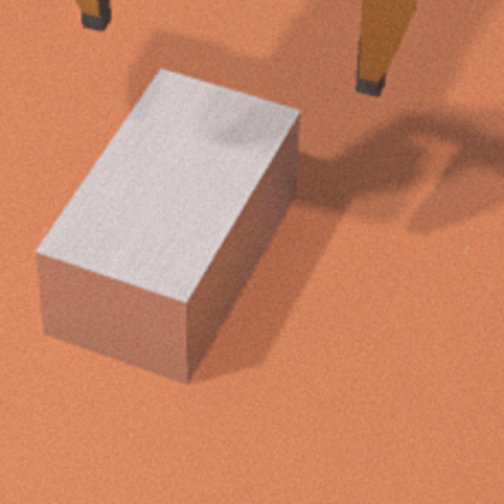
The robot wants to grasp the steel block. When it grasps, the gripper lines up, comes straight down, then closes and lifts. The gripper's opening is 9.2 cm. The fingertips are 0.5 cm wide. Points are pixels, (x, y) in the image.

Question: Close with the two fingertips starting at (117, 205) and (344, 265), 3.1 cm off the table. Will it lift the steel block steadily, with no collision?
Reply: No
